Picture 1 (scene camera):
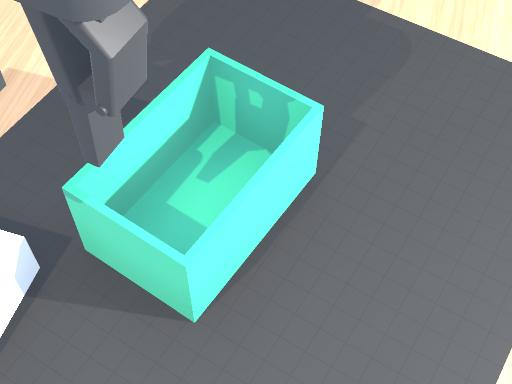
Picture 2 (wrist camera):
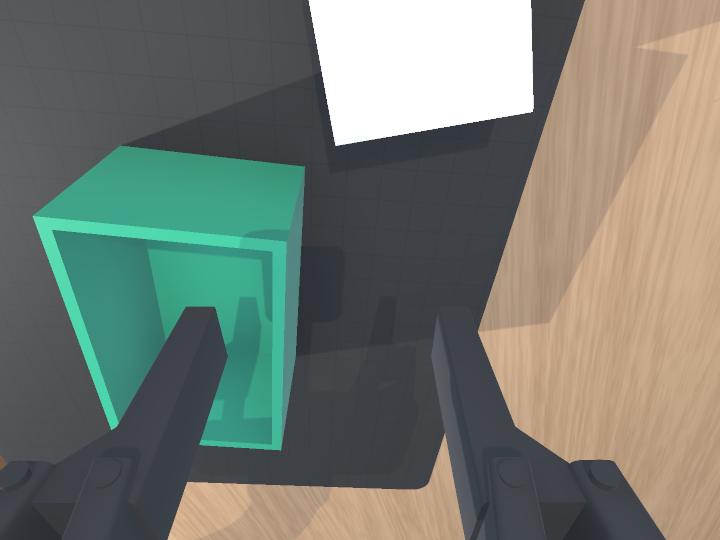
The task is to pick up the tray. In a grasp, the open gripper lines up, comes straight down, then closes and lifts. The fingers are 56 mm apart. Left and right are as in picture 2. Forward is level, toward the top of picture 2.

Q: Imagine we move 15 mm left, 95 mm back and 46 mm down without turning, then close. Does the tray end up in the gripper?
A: No.

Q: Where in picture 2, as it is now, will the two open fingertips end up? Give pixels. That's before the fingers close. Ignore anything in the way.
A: (251, 408) and (369, 407)

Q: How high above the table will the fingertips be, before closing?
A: 33 mm
